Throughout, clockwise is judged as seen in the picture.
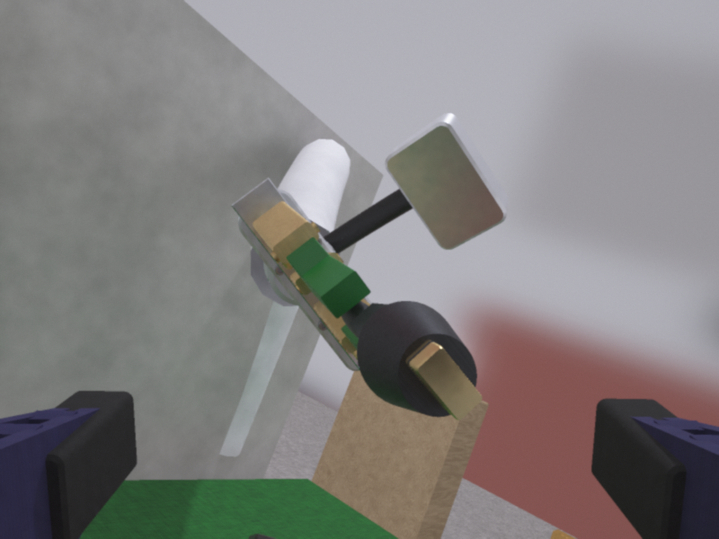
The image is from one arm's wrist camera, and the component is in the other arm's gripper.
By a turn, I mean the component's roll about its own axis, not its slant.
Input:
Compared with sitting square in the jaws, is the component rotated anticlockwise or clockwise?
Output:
Anticlockwise
